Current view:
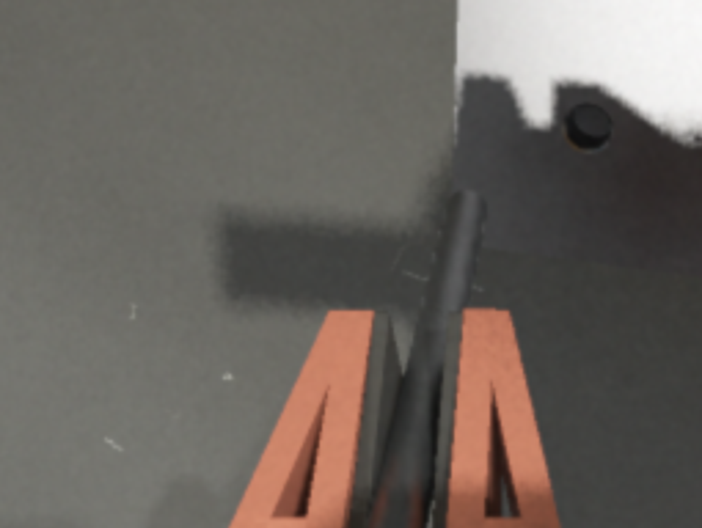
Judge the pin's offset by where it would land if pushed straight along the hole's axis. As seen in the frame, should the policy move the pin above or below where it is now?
Above
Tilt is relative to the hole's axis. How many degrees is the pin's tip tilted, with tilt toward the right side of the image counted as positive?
-8°
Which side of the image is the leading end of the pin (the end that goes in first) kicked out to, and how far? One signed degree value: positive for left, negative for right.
8°
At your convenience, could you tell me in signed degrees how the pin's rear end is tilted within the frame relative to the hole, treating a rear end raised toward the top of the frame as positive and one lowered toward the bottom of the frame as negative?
-8°
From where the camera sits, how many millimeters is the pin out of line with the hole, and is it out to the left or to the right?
10 mm, to the left
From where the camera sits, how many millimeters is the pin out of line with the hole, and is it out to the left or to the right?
10 mm, to the left
